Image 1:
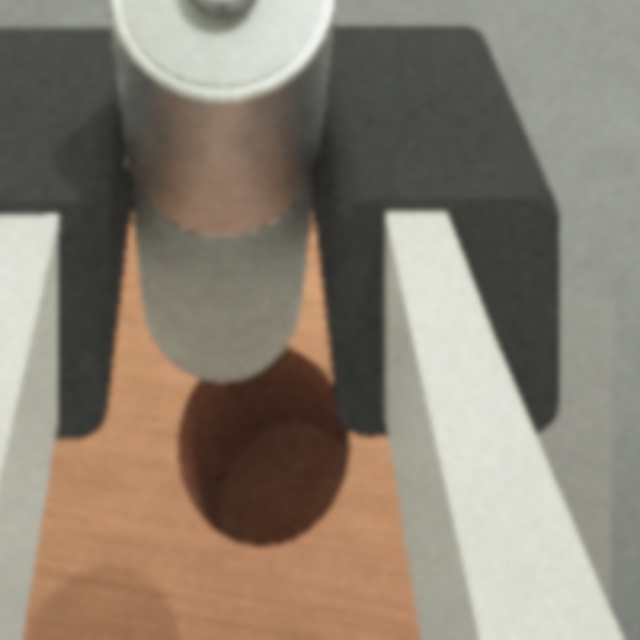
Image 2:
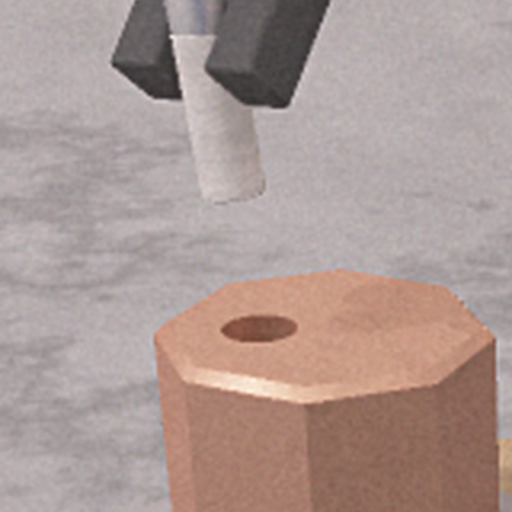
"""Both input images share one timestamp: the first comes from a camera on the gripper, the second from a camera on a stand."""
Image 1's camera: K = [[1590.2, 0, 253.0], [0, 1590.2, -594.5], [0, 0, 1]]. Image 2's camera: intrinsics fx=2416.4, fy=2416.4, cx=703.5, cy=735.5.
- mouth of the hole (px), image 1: (263, 441)
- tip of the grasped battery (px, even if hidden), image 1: (222, 292)
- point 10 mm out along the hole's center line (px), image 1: (248, 408)
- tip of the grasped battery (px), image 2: (234, 194)
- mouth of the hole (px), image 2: (259, 328)
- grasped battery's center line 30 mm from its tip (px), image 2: (200, 8)
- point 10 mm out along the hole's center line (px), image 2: (255, 272)
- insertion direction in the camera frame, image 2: [-0.02, 0.86, 0.52]
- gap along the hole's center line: 24.5 mm
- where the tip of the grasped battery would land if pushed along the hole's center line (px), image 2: (246, 334)
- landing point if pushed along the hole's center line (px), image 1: (261, 389)
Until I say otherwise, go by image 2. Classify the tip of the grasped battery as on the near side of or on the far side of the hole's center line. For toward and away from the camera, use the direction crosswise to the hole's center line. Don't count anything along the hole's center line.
near side
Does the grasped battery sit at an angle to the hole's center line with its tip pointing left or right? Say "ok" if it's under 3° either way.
right
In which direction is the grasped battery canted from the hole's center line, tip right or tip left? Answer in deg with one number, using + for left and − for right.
-6
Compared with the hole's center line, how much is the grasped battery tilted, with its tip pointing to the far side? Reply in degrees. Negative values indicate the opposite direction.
-4
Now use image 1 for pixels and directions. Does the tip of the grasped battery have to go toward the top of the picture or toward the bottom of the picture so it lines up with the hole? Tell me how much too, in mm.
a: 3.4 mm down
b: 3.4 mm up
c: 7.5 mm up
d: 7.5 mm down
a
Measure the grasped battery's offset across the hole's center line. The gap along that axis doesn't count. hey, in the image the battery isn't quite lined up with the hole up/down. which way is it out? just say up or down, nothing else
up
